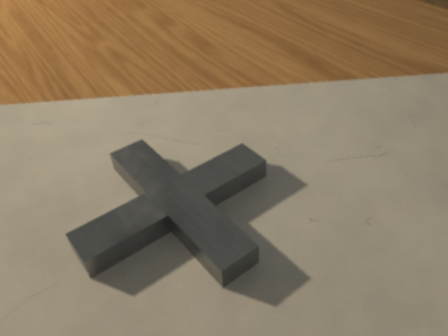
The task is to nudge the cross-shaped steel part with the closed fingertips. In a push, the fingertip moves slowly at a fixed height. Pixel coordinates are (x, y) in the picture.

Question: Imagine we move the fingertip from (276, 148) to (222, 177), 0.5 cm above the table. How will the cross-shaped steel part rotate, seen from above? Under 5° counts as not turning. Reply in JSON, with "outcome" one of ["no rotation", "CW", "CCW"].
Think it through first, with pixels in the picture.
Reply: In the picture, it goes mostly left.
The center of mass is at (176, 202).
The push's line passes through the center of mass.
Pushing left, through the center of mass, slides it with almost no turn.
Answer: {"outcome": "no rotation"}
